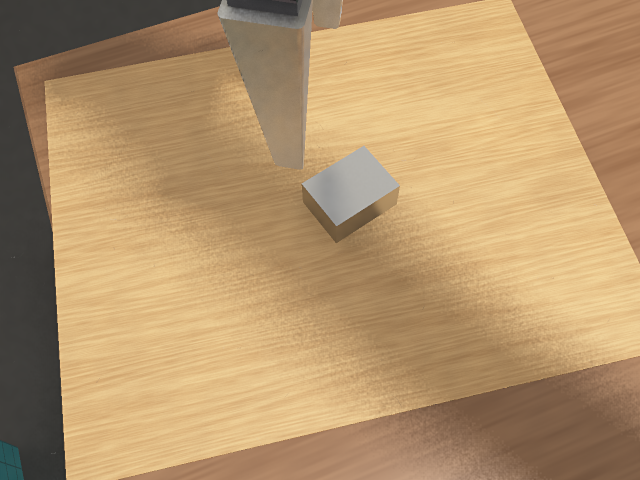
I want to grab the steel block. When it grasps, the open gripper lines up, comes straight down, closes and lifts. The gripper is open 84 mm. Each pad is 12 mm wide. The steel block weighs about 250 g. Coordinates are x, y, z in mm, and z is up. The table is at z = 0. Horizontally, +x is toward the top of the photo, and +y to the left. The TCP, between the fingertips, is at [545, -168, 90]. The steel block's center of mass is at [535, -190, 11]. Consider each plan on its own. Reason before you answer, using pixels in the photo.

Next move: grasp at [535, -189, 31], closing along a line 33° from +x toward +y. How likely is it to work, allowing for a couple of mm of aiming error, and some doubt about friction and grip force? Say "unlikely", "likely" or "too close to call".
Open fingertips: [308, 124] and [394, 231]
Their height above the table: 31 mm
Way in: clear.
Between the pads: nothing. They close 10 mm short of it.
Answer: unlikely

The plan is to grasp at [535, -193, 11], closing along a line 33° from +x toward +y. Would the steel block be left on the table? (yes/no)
Open fingertips: [316, 143] and [398, 248]
Their height above the table: 11 mm
Way in: clear.
The fingers overlap it by 10 mm from their tips.
Width at the pads: 33 mm
Once gripped, the pads press on it head-on.
Weight: about 250 g
Center of mass: [350, 194], 2 mm horizontally from the middle of where it's gripped
The pads can hold that.
Answer: no

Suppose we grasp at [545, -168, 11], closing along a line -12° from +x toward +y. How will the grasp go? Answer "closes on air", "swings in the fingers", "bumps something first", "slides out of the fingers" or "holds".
Open fingertips: [297, 241] and [327, 121]
Their height above the table: 11 mm
Way in: clear.
The fingers overlap it by 10 mm from their tips.
They meet a corner or a slope.
That's too steep for friction to hold.
Answer: slides out of the fingers

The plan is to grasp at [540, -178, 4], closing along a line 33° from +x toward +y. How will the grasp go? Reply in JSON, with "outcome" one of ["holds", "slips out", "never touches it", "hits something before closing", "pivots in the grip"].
Open fingertips: [291, 144] and [369, 245]
Their height above the table: 4 mm
Way in: clear.
The fingers overlap it by 17 mm from their tips.
Width at the pads: 34 mm
Once gripped, the pads press on it head-on.
Weight: about 250 g
Center of mass: [350, 194], 7 mm horizontally from the middle of where it's gripped
The pads can hold that.
Answer: {"outcome": "holds"}

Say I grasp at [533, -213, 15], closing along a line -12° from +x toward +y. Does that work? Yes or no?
Open fingertips: [379, 259] and [402, 134]
Their height above the table: 15 mm
Way in: clear.
The fingers overlap it by 7 mm from their tips.
They meet a corner or a slope.
That's too steep for friction to hold.
Answer: No

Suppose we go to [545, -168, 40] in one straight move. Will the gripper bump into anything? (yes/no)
Path of the gripper's tip: [309, 92] to [312, 150]
Height above the table: 90 mm to 40 mm
Nothing is in the way.
Answer: no
